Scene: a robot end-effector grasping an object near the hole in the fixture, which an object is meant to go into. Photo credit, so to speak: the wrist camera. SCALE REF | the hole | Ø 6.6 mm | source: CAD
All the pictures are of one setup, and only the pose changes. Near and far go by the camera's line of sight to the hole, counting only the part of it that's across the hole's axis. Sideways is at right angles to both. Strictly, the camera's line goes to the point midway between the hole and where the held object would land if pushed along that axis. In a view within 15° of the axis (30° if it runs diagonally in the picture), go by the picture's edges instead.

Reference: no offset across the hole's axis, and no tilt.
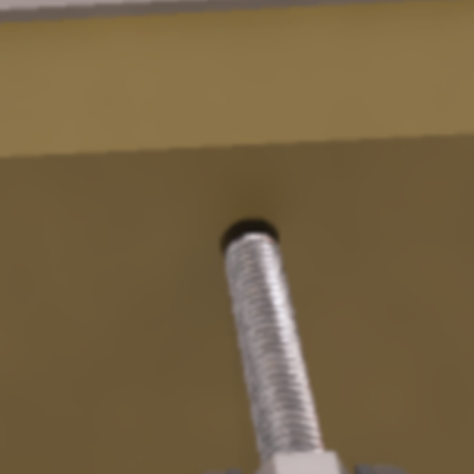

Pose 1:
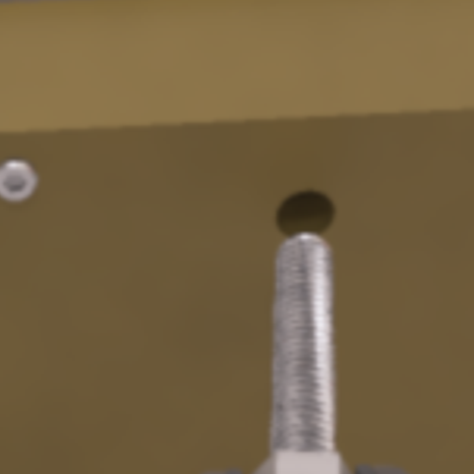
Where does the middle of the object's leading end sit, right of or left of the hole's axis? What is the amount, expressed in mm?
Left, 1 mm
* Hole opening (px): (305,215)
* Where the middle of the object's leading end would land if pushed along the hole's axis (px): (295,221)
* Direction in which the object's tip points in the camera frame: [0.16, -0.71, 0.69]

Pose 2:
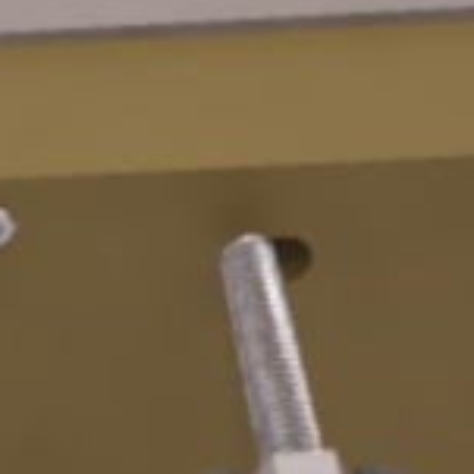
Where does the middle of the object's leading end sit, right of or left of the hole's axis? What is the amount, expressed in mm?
Left, 4 mm
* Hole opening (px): (282,260)
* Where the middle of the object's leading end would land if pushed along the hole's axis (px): (244,241)
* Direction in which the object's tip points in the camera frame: [0.00, -0.71, 0.71]

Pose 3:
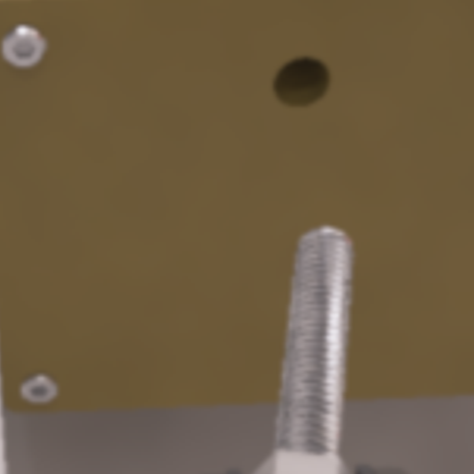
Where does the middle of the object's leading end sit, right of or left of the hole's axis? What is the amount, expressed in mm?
Left, 2 mm
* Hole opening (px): (301,82)
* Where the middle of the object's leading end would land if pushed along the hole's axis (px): (294,125)
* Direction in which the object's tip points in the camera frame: [0.21, -0.72, 0.66]

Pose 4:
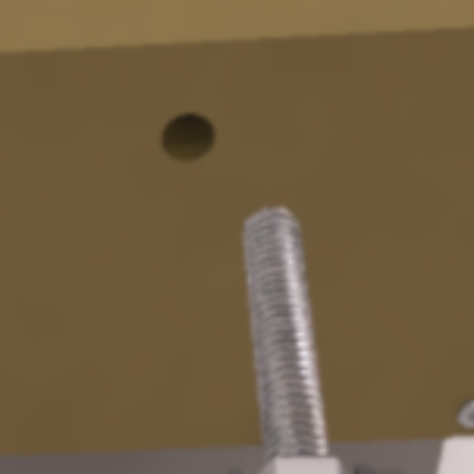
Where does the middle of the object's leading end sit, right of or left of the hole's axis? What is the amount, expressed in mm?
Right, 7 mm
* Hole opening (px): (188,137)
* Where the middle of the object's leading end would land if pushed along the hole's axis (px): (243,107)
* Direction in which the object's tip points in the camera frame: [0.05, -0.78, 0.62]

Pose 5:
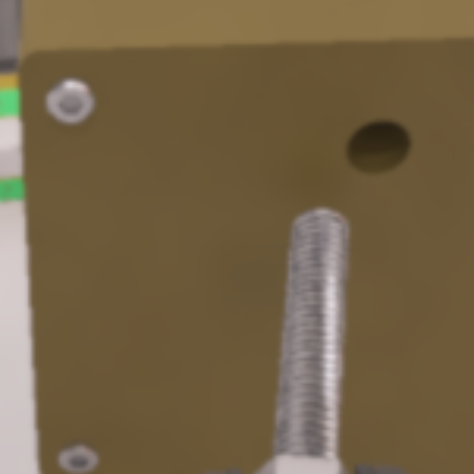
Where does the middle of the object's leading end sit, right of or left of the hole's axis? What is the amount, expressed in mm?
Left, 7 mm
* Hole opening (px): (378,147)
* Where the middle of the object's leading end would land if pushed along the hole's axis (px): (316,203)
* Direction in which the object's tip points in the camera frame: [0.19, -0.78, 0.60]

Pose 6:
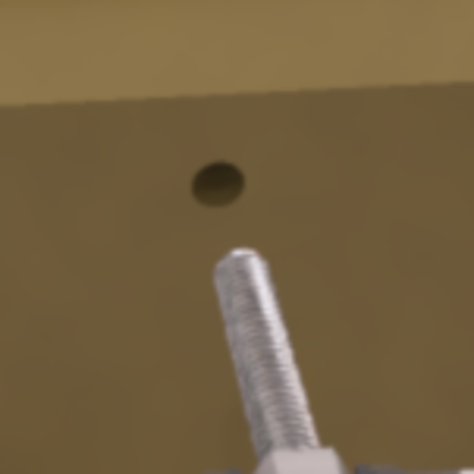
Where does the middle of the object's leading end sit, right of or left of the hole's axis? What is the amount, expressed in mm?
Right, 1 mm
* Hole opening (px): (218,185)
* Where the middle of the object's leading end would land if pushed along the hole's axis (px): (219,159)
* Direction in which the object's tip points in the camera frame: [-0.01, -0.67, 0.74]

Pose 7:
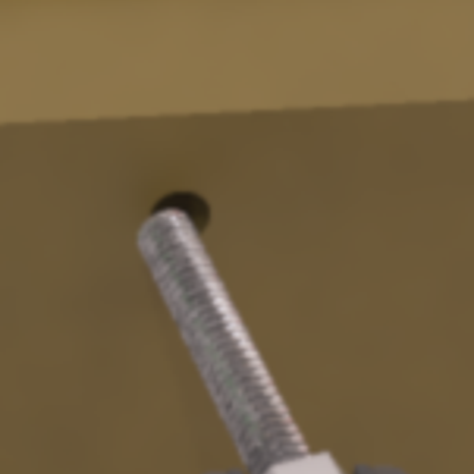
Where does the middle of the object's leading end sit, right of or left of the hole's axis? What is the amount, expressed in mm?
Left, 2 mm
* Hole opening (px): (180,216)
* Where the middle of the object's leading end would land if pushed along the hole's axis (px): (160,217)
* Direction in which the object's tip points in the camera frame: [-0.26, -0.77, 0.58]
